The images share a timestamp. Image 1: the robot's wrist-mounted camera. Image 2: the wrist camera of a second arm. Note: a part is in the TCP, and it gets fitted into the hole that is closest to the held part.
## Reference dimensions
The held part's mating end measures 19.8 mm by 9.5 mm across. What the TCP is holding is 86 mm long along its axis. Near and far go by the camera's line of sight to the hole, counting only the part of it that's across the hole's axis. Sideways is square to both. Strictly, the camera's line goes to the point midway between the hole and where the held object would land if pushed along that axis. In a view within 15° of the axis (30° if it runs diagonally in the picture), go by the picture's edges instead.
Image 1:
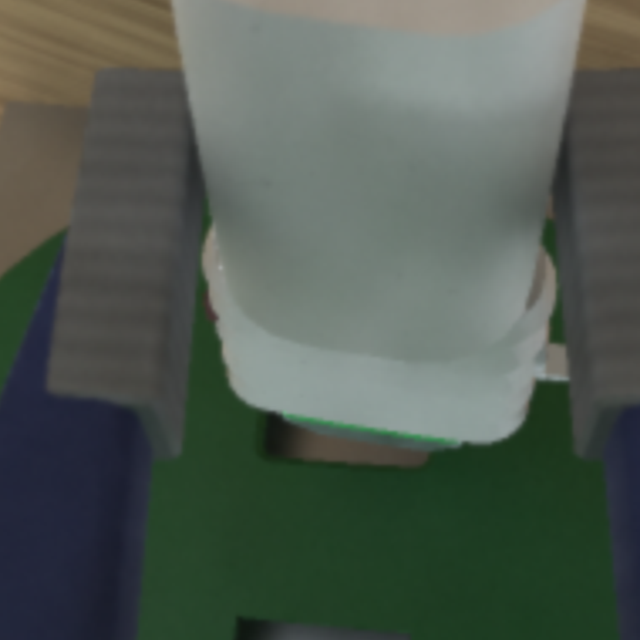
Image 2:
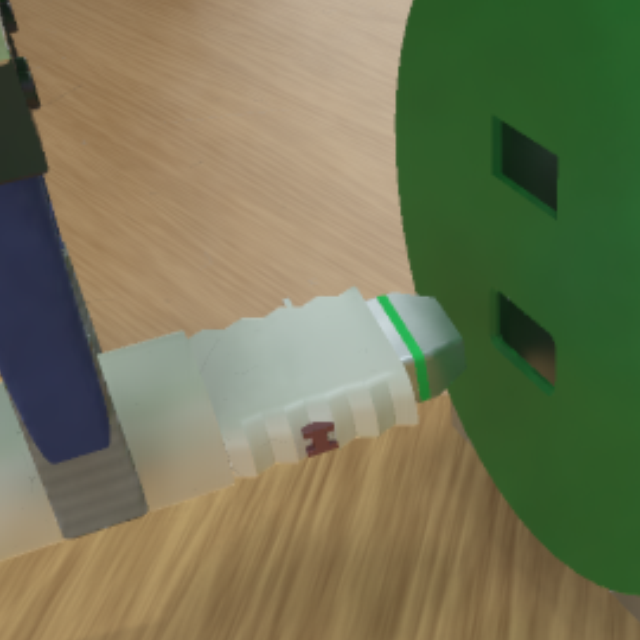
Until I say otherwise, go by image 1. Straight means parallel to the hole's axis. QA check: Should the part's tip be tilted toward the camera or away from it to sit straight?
The tip should be tilted 2° away from the camera.
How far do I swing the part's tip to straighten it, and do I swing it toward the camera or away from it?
2°, away from the camera
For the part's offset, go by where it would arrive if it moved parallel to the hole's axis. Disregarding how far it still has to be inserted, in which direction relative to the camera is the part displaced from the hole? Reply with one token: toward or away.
toward
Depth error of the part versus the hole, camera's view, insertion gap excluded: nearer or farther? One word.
nearer
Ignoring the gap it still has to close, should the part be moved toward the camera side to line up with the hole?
No
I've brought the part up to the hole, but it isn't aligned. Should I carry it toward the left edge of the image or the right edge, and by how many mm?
The left edge, 3.5 mm
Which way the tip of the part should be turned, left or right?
It should be turned to the right.
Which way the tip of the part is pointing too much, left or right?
It points too much to the left.
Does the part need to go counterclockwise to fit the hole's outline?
Yes
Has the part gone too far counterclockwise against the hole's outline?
No
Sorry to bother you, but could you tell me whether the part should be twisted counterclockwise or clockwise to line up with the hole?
Counterclockwise
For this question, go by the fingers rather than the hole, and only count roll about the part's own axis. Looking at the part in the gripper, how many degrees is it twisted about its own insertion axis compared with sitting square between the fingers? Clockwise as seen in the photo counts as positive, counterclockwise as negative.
10°
